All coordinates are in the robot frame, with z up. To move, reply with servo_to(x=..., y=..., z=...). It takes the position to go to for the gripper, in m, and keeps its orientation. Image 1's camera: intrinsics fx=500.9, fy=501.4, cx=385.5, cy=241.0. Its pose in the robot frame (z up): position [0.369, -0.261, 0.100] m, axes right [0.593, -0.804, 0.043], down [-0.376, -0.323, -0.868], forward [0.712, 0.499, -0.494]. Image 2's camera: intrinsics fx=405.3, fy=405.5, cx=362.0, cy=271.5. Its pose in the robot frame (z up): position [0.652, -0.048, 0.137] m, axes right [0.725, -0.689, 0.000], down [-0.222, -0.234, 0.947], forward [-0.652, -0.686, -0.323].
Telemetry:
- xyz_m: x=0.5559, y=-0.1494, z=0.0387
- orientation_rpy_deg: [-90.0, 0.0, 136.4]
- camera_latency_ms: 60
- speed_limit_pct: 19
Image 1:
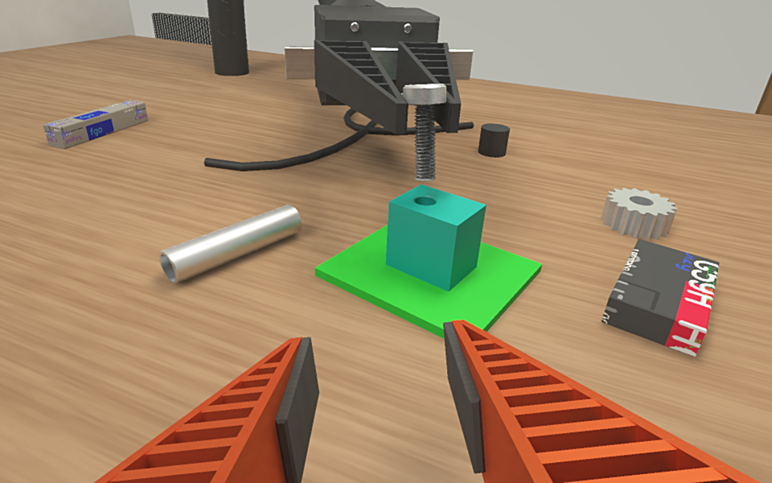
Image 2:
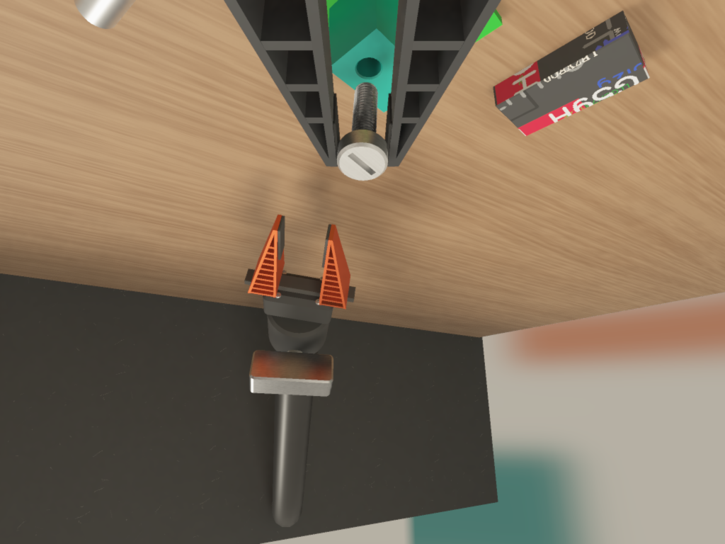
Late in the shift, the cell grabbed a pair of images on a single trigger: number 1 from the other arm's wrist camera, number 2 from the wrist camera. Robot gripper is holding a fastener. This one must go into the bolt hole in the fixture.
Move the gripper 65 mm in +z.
servo_to(x=0.5559, y=-0.1494, z=0.1037)
